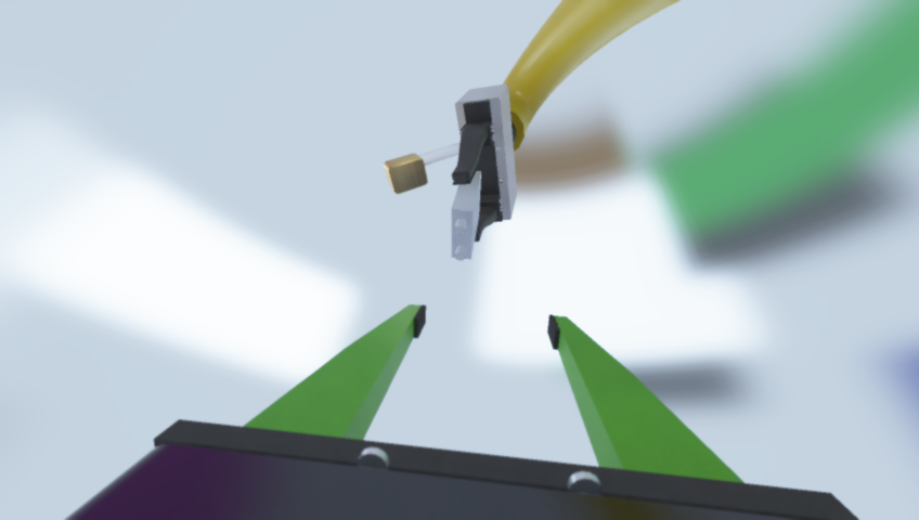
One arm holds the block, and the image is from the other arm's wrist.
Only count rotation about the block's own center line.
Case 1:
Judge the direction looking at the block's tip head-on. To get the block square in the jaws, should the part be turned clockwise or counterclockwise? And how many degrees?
11° counterclockwise
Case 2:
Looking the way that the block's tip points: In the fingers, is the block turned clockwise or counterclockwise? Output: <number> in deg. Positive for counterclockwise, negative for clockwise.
11
